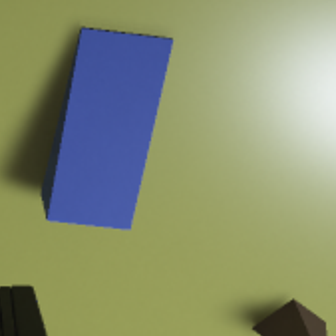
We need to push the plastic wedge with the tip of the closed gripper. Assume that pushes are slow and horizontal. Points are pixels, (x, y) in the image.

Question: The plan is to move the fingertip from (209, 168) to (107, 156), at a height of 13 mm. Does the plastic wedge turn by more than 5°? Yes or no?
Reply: No
